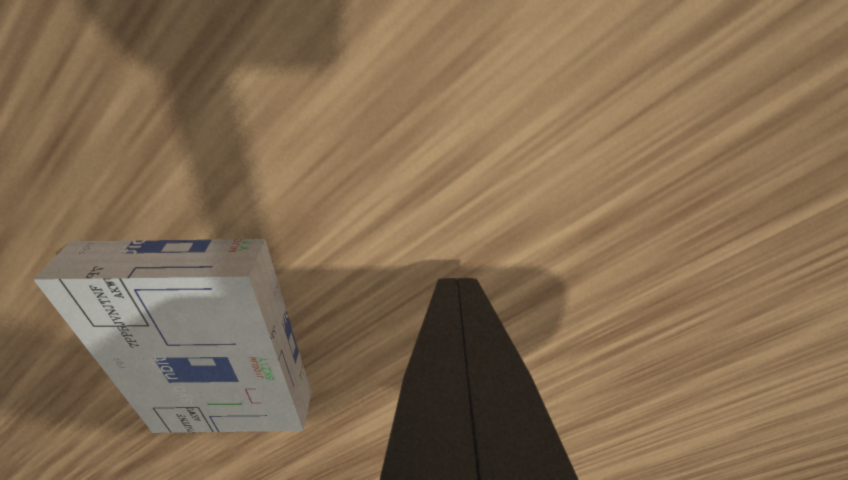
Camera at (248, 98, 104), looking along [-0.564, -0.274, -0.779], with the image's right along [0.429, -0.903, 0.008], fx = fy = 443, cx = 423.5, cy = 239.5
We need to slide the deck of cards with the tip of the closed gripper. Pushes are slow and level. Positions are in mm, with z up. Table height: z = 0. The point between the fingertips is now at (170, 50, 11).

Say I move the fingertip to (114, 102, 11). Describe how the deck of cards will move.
It slides along with almost no turn.
